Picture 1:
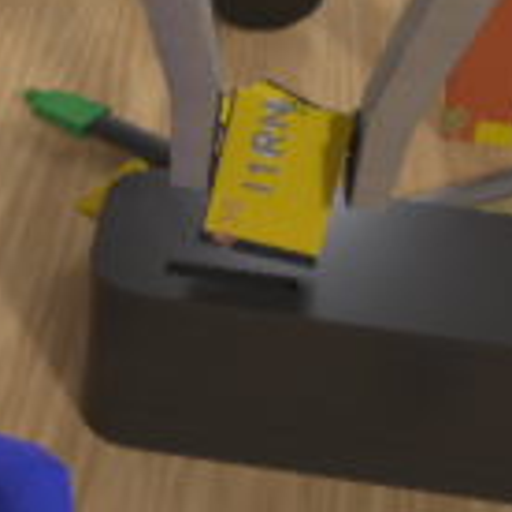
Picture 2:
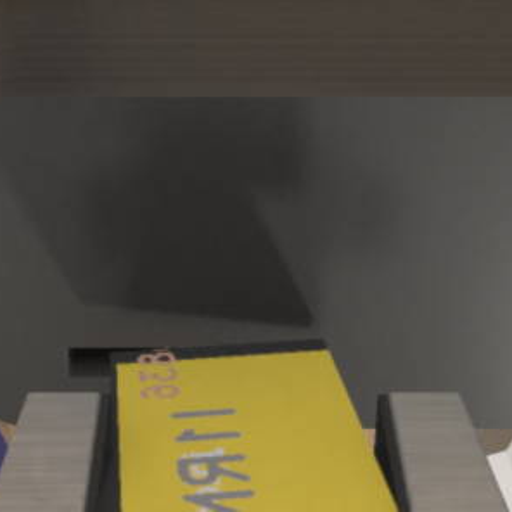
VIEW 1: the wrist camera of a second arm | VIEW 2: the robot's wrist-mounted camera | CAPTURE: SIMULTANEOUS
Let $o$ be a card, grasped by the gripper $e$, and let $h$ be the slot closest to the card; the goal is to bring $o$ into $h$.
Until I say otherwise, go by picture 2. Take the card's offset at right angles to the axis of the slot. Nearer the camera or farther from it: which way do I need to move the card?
Farther from it.

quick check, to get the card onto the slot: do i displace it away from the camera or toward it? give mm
away from the camera, 4.4 mm

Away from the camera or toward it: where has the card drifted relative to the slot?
Toward it

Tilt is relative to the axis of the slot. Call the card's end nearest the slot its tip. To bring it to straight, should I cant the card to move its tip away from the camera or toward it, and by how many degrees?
Tip toward the camera, 15°

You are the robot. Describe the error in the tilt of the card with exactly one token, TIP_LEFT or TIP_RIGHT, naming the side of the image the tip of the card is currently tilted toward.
TIP_LEFT

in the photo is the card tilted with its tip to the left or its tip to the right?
left

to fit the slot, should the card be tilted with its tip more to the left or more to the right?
right

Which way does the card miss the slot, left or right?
right

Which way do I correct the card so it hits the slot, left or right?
left

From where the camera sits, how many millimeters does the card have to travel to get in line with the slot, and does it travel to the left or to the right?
4.2 mm, to the left
